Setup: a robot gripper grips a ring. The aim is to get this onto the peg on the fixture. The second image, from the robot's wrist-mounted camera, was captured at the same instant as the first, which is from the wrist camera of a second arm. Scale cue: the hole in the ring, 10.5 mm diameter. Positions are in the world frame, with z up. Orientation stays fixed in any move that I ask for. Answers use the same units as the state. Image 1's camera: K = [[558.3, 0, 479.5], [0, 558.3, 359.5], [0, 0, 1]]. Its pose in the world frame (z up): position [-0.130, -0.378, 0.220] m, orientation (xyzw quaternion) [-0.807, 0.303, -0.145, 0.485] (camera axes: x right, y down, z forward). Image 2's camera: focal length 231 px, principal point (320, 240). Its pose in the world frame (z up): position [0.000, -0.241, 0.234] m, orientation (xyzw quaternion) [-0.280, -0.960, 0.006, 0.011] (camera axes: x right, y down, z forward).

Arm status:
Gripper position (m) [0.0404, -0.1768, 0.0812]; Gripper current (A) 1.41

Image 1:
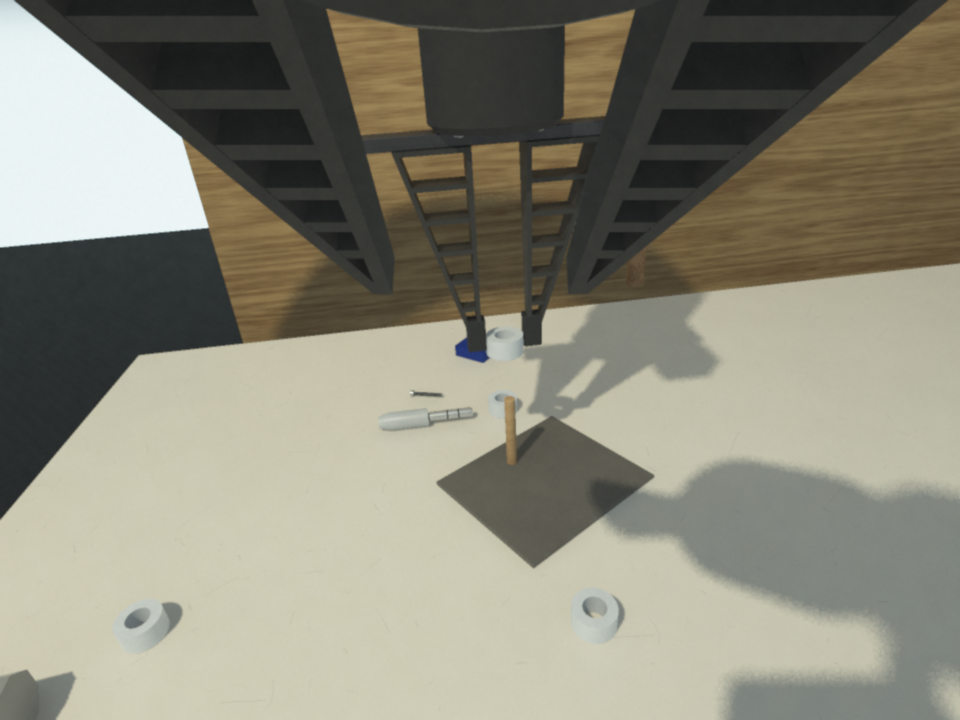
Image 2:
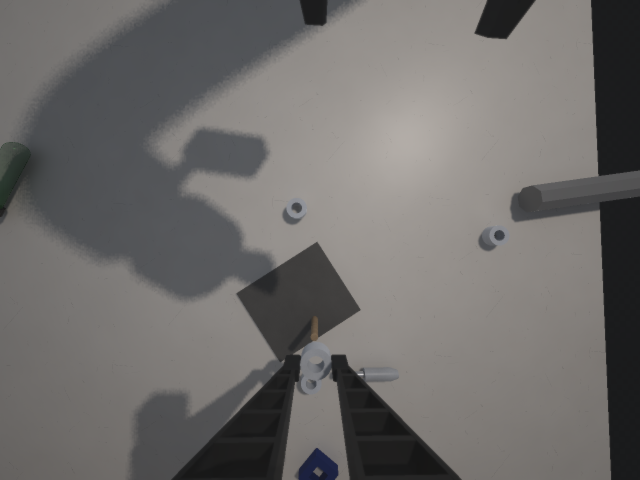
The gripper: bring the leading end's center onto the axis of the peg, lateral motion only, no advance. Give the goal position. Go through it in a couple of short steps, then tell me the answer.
Now at [0.0404, -0.1768, 0.0812]
Move by [0.0006, -0.0014, 0.0000]
x: 0.0404 + 0.0006 = 0.0410
y: -0.1768 - 0.0014 = -0.1782
z: 0.0812 + 0.0000 = 0.0812
Answer: [0.0410, -0.1782, 0.0812]
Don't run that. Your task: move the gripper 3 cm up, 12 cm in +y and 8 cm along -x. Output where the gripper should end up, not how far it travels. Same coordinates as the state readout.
[-0.0396, -0.0568, 0.1112]
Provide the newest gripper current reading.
1.41 A
